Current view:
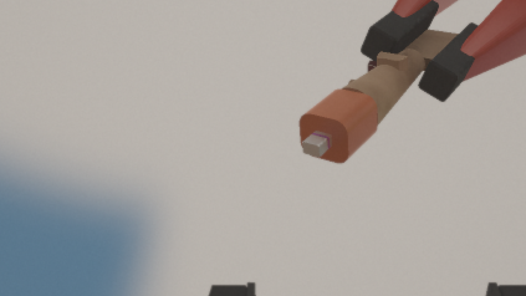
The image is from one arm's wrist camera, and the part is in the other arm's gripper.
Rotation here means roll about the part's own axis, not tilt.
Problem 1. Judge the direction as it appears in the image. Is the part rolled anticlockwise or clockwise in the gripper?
Anticlockwise
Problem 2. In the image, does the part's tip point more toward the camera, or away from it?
Toward
